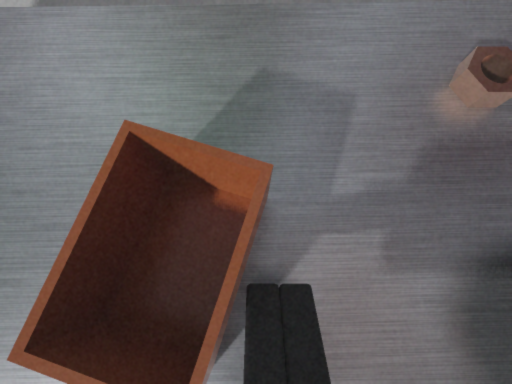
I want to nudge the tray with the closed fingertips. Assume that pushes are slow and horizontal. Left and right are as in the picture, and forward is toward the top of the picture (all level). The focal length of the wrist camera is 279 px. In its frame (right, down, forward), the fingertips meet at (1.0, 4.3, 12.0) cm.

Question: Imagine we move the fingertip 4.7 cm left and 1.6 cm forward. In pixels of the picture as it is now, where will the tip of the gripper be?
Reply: (172, 254)

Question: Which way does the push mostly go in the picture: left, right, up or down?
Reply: left

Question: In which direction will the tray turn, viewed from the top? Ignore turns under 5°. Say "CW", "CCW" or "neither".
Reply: neither

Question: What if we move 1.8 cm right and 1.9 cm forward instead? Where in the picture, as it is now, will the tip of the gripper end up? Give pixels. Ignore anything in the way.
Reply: (316, 246)

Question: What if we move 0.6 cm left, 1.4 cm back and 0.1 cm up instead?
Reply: (263, 327)

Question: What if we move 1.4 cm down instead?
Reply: (275, 289)

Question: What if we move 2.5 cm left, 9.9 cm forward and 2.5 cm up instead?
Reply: (221, 55)

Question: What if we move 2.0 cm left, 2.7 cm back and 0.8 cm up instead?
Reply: (227, 370)

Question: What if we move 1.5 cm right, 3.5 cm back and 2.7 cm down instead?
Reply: (306, 362)
